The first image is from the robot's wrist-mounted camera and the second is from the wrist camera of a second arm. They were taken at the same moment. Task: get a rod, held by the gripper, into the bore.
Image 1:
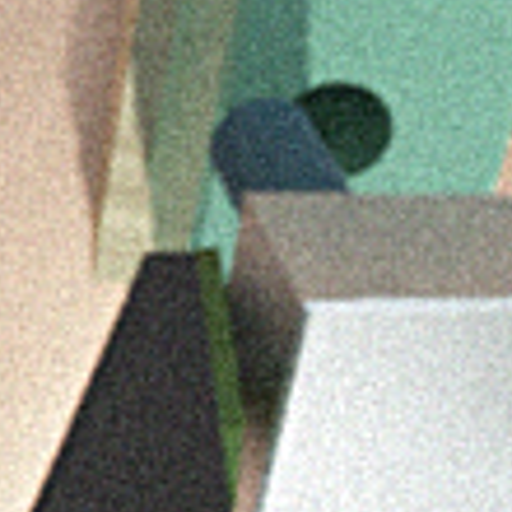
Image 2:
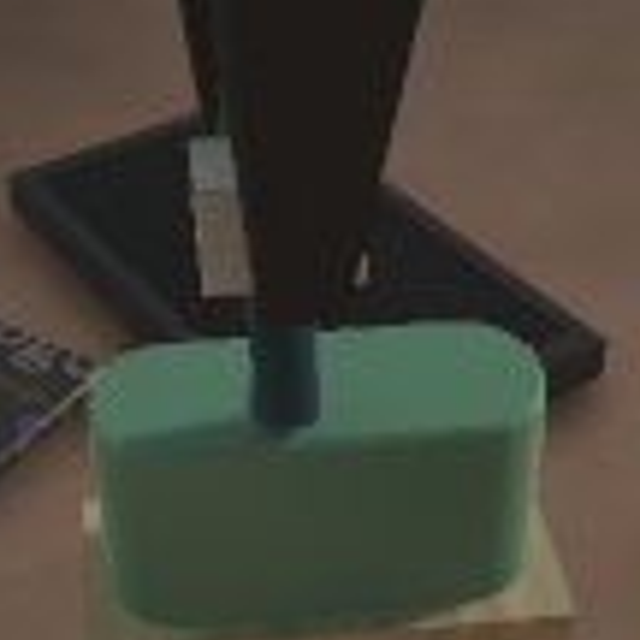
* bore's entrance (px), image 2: (278, 397)
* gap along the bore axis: 2.3 mm
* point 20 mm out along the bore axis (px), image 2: (275, 277)
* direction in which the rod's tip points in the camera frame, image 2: [0.06, 0.88, 0.46]
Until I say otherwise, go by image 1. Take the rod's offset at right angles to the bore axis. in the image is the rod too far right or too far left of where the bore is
too far left
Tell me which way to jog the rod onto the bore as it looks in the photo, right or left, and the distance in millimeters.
Right, 6.1 millimeters
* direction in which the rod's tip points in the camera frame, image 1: [-0.21, -0.52, 0.83]
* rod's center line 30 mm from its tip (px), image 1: (387, 372)
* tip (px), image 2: (287, 414)
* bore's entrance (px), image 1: (335, 131)
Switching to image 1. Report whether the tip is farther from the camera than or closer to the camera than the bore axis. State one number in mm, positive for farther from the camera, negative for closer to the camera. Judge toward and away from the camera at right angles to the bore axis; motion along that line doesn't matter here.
-1.8
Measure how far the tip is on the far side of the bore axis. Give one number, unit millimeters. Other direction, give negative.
-1.8
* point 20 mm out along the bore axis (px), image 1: (370, 272)
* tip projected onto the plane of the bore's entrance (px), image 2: (288, 427)
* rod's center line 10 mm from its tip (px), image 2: (283, 346)
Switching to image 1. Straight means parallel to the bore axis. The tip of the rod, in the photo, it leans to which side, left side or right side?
left
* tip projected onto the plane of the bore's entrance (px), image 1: (258, 129)
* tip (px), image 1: (260, 144)
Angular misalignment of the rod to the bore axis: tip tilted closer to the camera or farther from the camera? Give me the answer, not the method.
closer
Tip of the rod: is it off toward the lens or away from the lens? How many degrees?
Toward the lens, 3°
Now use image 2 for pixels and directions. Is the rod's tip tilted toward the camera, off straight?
Yes.
